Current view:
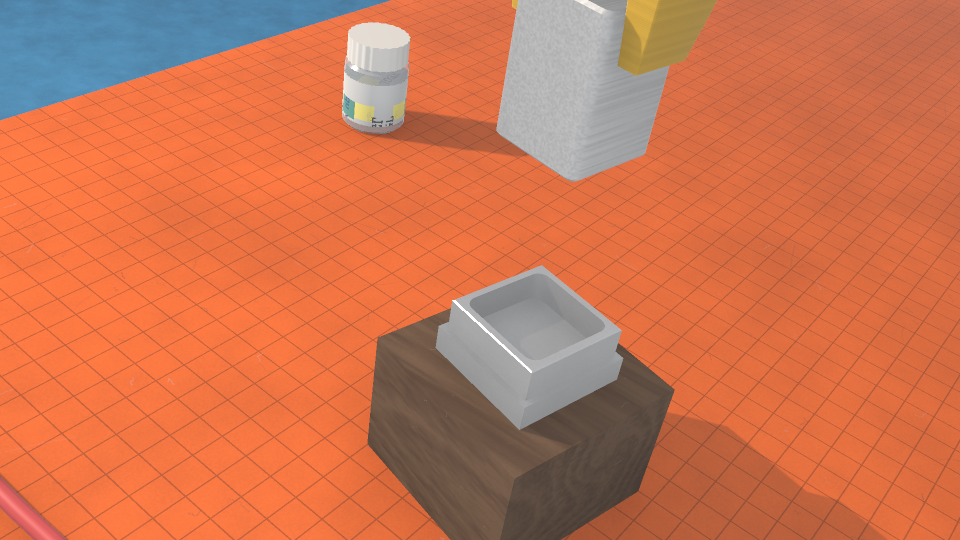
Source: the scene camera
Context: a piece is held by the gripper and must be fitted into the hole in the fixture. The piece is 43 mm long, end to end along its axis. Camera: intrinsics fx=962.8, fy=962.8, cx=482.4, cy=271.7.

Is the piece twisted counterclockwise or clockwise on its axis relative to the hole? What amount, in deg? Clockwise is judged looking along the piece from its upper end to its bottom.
counterclockwise, 3°

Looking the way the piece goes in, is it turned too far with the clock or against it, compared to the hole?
Against it

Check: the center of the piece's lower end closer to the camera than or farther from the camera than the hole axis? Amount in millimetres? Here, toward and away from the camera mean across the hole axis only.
closer, 1.4 mm

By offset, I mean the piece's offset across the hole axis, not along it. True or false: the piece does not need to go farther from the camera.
False

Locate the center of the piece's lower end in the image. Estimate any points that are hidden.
(570, 143)

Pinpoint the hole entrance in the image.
(537, 314)

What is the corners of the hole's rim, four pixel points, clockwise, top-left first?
(464, 301), (541, 270), (610, 327), (532, 363)

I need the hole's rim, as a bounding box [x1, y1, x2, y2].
[464, 270, 610, 363]

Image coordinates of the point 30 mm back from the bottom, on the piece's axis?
(595, 32)

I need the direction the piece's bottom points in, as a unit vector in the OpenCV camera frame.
[-0.14, 0.79, 0.60]

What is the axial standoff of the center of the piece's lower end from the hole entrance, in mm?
57.2 mm

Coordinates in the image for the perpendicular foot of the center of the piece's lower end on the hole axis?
(576, 142)

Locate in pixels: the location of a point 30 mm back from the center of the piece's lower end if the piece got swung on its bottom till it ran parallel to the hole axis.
(594, 32)

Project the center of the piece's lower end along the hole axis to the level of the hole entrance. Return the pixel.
(532, 316)

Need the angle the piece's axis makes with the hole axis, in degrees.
0°
